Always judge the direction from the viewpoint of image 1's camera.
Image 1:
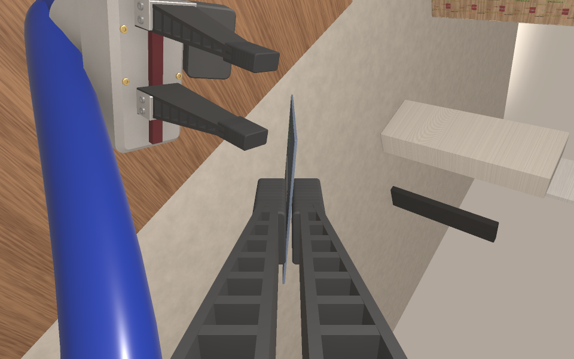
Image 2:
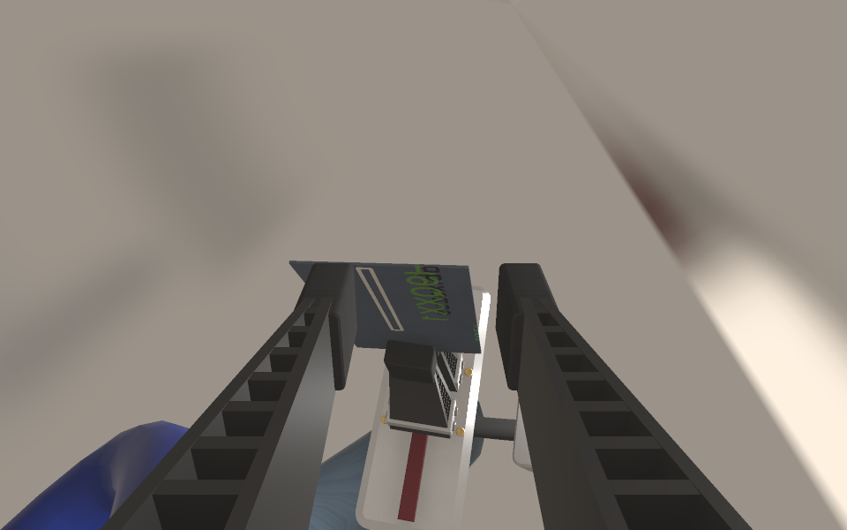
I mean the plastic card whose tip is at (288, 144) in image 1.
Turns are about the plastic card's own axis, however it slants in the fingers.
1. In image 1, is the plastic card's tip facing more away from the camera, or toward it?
away
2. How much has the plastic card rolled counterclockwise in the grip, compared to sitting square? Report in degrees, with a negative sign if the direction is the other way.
-4
